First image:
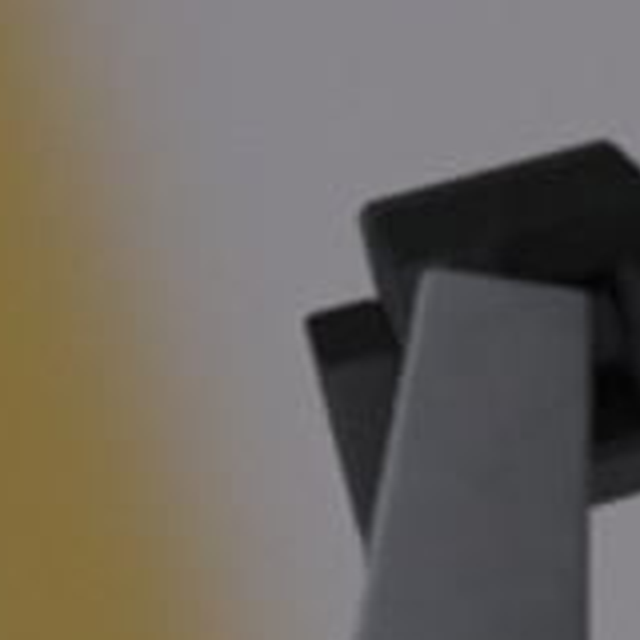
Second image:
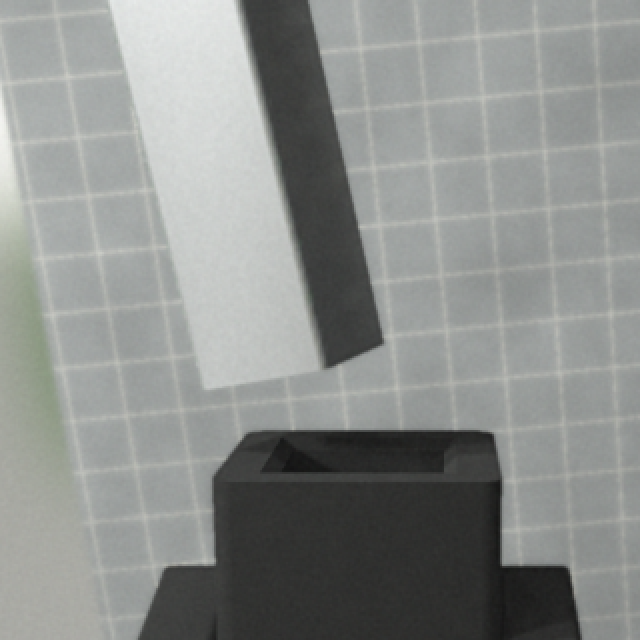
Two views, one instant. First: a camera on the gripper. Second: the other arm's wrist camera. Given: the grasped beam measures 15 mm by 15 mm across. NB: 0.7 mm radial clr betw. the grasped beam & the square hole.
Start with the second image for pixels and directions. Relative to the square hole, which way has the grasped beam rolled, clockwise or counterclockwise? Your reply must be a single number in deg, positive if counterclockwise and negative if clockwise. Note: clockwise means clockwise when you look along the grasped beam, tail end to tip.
-21

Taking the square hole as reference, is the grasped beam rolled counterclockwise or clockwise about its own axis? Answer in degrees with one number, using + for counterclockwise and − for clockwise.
-21

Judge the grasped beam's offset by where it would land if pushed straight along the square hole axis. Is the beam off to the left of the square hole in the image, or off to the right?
It's off to the left.

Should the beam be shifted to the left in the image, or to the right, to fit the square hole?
It should be shifted to the right.

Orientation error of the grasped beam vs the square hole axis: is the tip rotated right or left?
right

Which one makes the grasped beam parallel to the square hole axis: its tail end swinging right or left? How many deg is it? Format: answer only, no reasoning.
12° right

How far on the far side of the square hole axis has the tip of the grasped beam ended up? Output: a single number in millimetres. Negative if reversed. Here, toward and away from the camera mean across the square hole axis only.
5.8

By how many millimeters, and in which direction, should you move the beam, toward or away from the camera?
5.8 mm toward the camera
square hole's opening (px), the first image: [569, 370]
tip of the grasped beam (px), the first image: [496, 361]
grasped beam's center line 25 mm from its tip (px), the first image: [487, 455]
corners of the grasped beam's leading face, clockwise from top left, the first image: [423, 267], [592, 293], [567, 453], [402, 428]
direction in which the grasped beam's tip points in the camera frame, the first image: [-0.01, -0.44, 0.90]
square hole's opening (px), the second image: [364, 453]
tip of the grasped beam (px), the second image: [296, 366]
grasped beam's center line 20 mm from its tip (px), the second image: [250, 174]
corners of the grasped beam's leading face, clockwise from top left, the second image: [198, 391], [267, 363], [388, 342], [328, 369]
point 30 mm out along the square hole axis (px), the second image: [360, 151]
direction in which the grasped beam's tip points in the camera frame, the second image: [0.21, 0.96, 0.20]
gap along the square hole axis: 8.2 mm
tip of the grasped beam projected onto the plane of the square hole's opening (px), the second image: [297, 444]
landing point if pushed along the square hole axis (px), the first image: [480, 338]
